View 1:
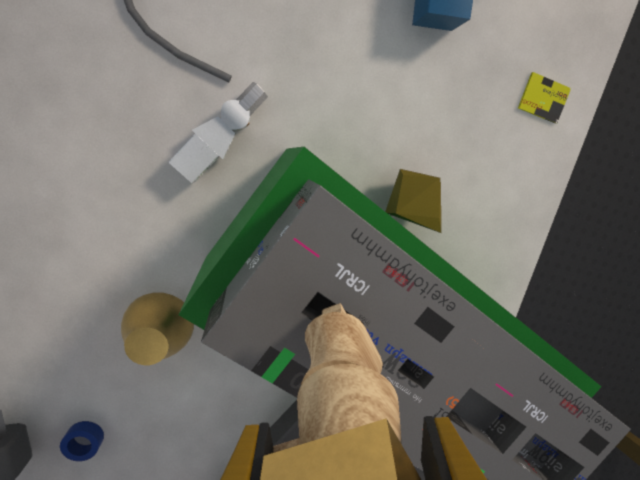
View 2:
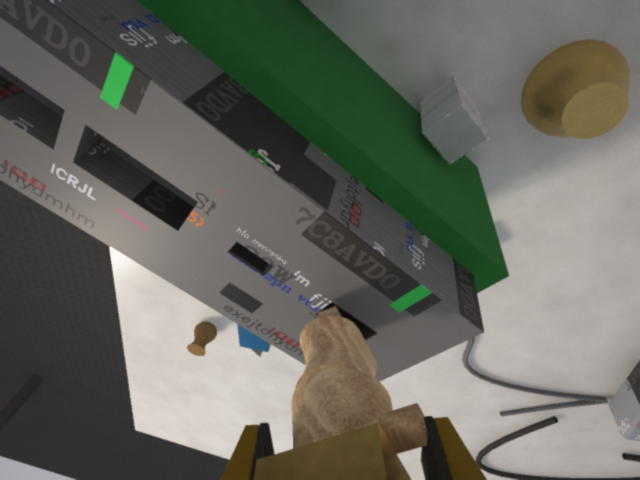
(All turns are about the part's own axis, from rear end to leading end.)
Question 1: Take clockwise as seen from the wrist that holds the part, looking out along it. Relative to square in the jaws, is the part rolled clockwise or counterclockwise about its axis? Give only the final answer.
Counterclockwise

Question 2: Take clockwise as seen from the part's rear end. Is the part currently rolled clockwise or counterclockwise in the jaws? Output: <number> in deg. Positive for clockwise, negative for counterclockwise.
-21

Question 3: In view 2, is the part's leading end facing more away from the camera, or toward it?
Away
